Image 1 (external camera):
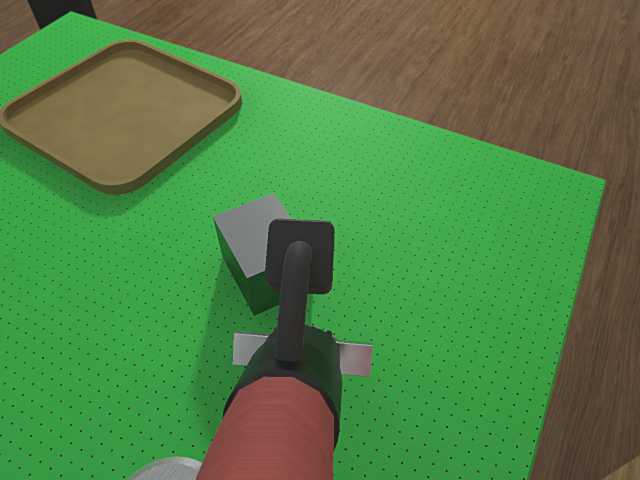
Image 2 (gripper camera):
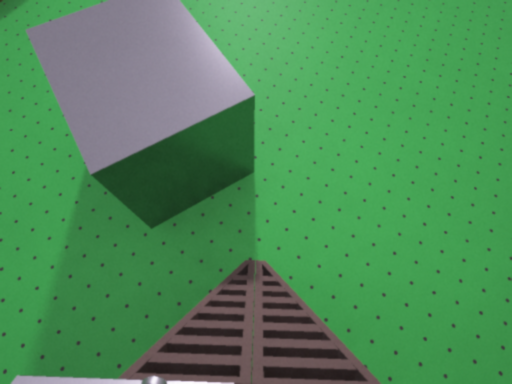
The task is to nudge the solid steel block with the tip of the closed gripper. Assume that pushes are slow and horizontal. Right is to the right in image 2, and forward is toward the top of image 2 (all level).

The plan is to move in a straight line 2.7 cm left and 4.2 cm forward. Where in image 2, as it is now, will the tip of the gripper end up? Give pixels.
(191, 168)

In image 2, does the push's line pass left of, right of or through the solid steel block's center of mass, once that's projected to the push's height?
Through it

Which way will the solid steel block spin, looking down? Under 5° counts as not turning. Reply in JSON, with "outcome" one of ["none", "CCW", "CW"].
{"outcome": "none"}
